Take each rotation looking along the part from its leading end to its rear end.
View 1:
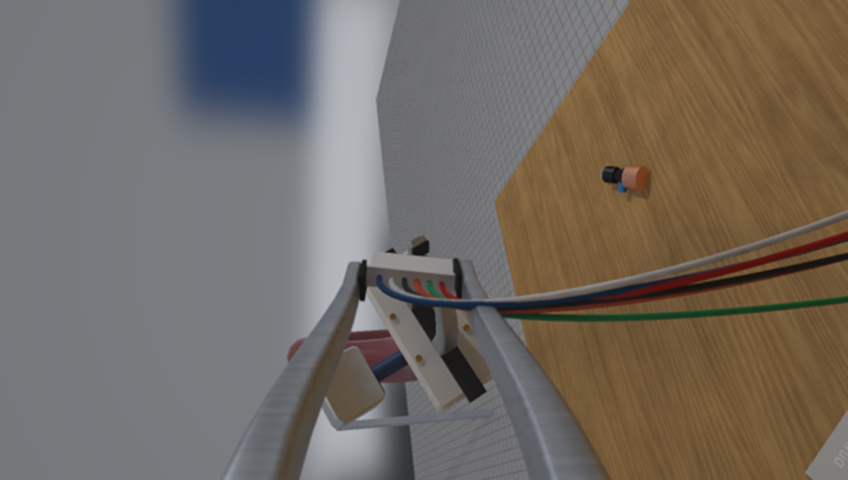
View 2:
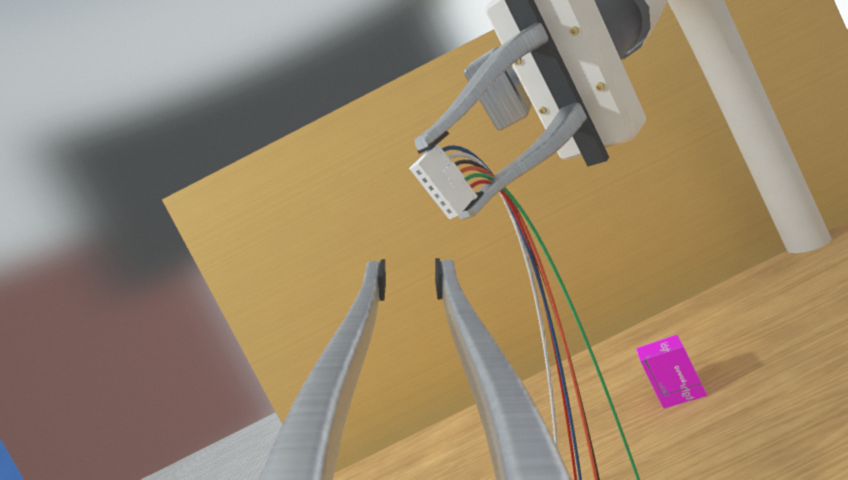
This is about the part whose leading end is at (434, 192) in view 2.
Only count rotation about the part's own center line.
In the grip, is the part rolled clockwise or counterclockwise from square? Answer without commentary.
counterclockwise

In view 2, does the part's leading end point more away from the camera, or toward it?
toward
